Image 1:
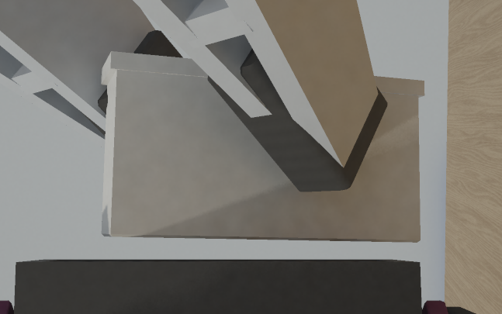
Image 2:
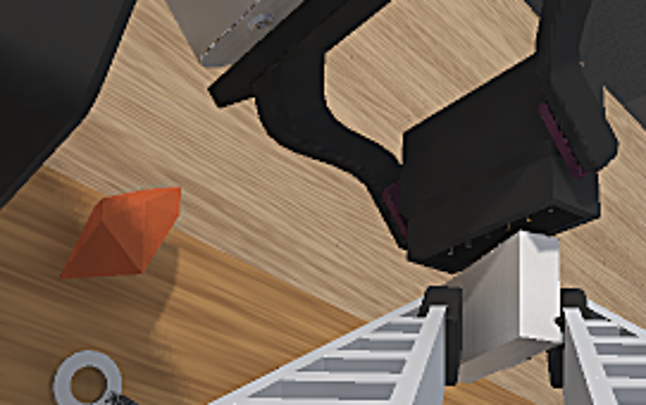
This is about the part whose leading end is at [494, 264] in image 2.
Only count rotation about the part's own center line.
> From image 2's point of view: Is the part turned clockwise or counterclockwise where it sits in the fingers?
Clockwise

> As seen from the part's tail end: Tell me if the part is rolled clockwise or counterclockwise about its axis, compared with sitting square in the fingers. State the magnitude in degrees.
Clockwise, 27°

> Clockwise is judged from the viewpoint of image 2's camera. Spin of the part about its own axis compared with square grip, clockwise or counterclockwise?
Clockwise

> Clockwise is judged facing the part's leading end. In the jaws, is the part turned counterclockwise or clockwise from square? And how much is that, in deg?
Counterclockwise, 27°
